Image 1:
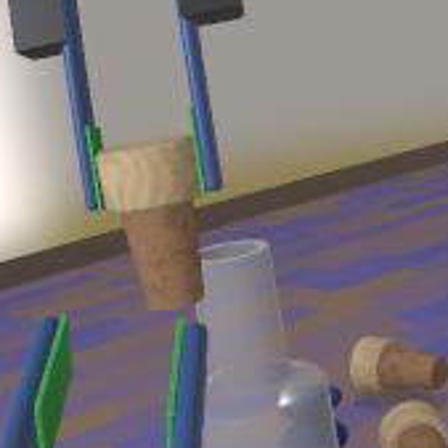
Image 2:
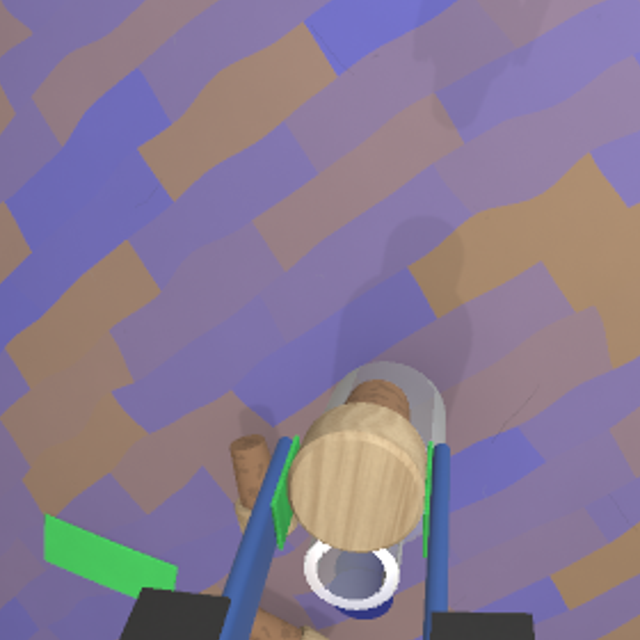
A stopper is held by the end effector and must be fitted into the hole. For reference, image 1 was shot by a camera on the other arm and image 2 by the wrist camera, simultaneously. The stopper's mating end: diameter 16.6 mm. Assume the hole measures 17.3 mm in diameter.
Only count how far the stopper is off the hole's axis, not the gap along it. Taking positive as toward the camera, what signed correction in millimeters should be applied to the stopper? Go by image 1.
-41.9 mm

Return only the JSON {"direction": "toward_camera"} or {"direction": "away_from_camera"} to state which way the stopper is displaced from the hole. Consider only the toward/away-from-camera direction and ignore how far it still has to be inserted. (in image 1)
{"direction": "toward_camera"}

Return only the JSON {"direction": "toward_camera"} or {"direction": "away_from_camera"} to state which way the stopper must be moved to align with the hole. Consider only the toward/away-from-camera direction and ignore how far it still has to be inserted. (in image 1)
{"direction": "away_from_camera"}

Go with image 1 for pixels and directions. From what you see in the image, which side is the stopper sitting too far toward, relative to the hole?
The left

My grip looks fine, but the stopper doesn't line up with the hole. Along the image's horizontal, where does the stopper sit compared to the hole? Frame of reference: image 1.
To the left of it.

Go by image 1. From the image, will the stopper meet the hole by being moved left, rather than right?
No
